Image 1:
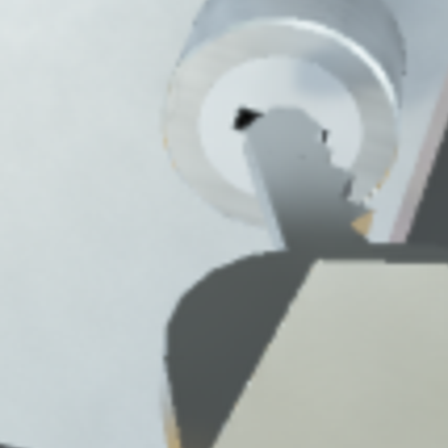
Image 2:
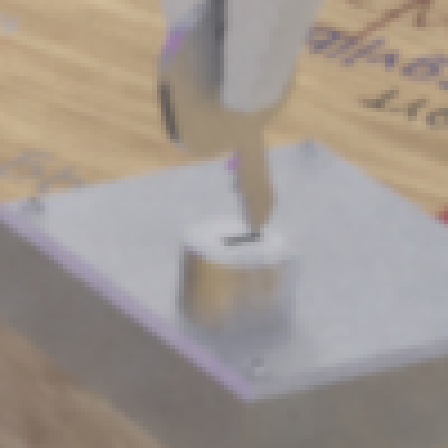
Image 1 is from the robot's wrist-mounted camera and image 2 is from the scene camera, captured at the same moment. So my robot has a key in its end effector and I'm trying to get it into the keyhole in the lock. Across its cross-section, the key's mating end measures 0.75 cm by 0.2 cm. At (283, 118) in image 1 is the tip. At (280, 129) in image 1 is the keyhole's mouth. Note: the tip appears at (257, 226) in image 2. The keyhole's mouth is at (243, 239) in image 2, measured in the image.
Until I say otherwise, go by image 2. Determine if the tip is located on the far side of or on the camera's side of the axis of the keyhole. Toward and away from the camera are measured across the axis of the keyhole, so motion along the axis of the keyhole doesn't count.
Camera's side
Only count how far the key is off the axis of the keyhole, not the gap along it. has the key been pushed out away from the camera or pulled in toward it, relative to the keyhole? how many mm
pulled in toward the camera, 2.4 mm
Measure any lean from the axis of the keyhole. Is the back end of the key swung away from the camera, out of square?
No
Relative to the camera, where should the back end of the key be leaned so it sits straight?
Away from the camera
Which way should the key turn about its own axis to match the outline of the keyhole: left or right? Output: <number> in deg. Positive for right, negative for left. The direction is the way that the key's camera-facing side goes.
-7
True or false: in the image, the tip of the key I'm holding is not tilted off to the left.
True
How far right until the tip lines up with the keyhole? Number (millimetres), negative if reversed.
-2.1
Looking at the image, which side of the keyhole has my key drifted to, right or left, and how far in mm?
Right, 2.1 mm
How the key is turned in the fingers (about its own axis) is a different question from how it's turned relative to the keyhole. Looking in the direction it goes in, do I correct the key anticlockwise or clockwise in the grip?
anticlockwise
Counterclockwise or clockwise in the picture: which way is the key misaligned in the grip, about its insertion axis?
clockwise
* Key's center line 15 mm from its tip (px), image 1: (327, 233)
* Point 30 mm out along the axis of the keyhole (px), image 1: (225, 367)
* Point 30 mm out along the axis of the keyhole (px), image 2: (264, 72)
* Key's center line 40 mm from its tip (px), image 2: (219, 26)
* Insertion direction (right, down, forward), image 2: [-0.03, 0.85, 0.53]
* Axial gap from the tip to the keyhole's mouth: 3.7 mm
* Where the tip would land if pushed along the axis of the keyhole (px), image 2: (255, 247)
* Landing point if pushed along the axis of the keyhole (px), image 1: (288, 96)
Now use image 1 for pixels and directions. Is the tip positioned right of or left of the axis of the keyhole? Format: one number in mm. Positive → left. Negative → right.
0.0
